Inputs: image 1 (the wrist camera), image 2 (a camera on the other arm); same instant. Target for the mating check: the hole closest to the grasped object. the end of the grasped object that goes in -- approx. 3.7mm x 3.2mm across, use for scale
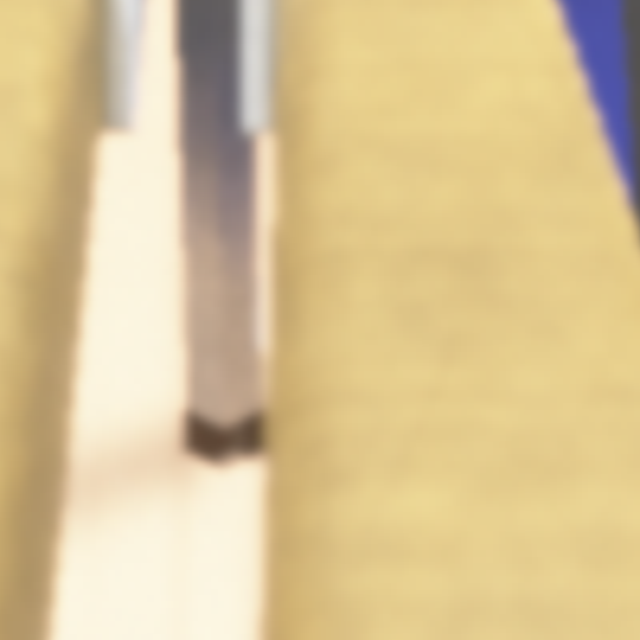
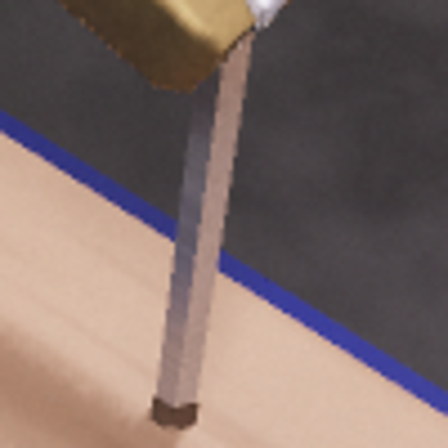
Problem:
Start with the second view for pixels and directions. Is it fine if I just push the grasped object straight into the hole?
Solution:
Yes. It's lined up and straight, so push it straight in.
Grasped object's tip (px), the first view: x=224, y=393
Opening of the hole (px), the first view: x=224, y=430
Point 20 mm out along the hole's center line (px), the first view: x=216, y=134
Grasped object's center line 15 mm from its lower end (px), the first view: x=219, y=171
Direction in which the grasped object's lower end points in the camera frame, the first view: [0.00, 0.71, 0.70]
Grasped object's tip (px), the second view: x=177, y=391
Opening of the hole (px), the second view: x=174, y=411
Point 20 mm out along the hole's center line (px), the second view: x=199, y=237
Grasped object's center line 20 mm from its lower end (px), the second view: x=202, y=212
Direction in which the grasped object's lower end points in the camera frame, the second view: [-0.06, 0.48, 0.87]
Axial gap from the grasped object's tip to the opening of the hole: 2.6 mm
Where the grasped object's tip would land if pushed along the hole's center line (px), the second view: x=174, y=412
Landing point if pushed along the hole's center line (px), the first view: x=225, y=430

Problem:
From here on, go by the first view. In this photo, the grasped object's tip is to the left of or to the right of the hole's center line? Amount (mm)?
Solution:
0.0 mm

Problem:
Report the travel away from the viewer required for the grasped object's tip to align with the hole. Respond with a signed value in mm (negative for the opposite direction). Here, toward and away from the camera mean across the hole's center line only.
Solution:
0.0
